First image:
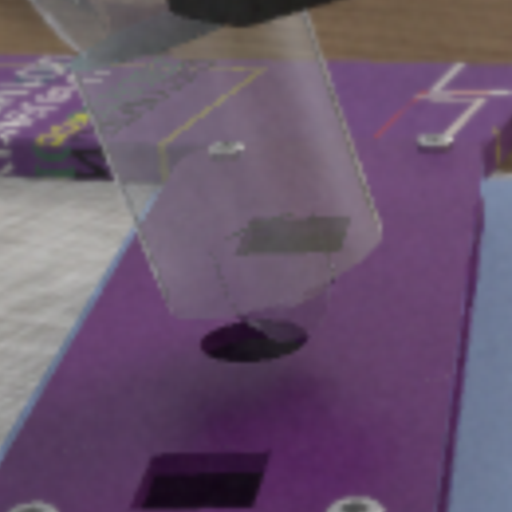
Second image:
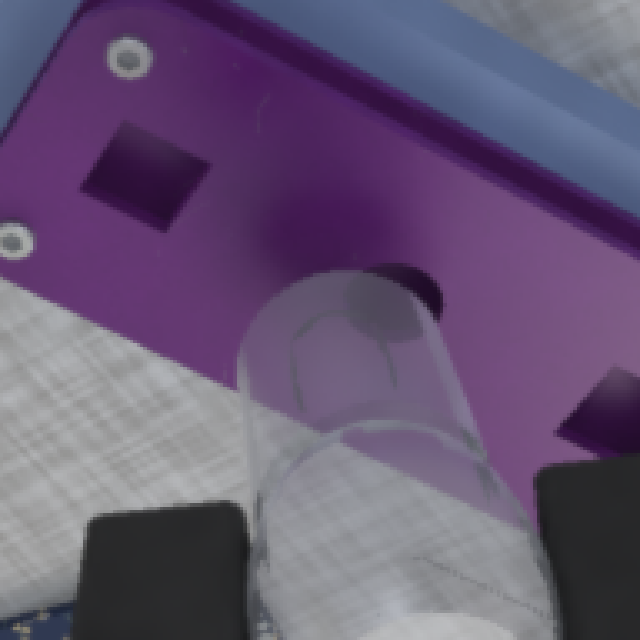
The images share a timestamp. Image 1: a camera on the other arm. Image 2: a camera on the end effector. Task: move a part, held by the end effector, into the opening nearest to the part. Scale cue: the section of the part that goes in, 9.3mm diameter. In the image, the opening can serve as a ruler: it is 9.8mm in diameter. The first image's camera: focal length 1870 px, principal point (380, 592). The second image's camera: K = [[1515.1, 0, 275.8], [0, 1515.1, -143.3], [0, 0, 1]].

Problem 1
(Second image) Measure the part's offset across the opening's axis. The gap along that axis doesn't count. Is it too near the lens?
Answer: No

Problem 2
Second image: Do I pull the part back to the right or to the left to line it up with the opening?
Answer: right

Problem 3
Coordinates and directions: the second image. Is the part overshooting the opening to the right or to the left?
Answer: left

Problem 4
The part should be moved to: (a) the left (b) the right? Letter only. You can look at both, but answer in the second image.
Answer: b

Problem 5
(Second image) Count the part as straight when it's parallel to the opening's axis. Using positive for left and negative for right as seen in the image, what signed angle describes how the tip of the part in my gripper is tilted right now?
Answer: 9°

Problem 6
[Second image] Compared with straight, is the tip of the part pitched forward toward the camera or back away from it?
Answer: The tip is pitched back away from the camera.

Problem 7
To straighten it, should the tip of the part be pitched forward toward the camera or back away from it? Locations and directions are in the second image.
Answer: The tip should be pitched forward toward the camera.
